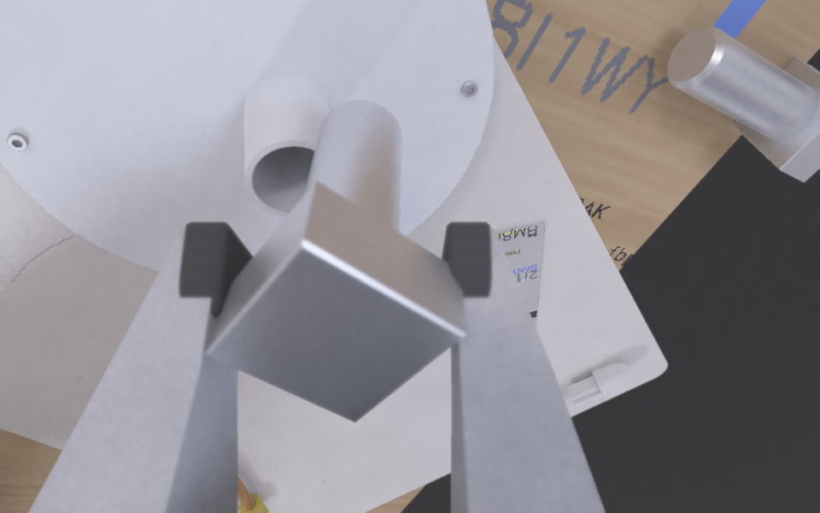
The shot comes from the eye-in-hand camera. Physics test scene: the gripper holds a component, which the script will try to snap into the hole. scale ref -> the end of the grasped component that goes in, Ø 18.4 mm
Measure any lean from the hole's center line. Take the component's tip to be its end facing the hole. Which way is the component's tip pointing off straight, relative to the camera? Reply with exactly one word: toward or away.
away
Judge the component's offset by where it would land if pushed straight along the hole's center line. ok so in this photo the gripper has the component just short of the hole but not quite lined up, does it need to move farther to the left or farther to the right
farther to the left
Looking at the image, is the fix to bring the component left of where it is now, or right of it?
The fix is to bring it left.
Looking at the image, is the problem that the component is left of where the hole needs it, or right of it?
It's right of it.
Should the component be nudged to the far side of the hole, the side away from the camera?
Yes
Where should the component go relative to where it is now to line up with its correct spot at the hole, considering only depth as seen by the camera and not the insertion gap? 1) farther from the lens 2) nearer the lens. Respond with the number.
1
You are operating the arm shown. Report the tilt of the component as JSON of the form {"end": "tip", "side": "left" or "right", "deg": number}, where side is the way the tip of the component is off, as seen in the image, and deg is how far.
{"end": "tip", "side": "right", "deg": 11}
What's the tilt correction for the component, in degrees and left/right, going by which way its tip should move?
11° left
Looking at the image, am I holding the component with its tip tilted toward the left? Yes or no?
No
